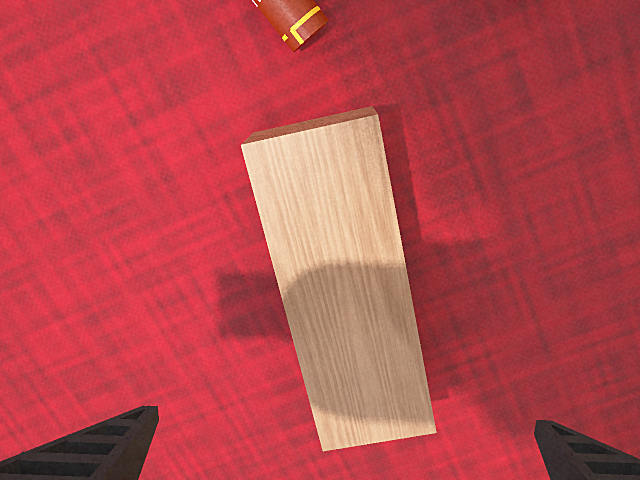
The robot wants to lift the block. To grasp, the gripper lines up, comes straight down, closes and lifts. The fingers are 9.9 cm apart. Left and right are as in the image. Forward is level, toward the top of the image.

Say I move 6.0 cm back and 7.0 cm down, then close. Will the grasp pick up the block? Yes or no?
No

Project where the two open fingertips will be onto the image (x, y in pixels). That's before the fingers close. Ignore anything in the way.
[222, 428] and [458, 437]

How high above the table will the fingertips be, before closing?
1.7 cm
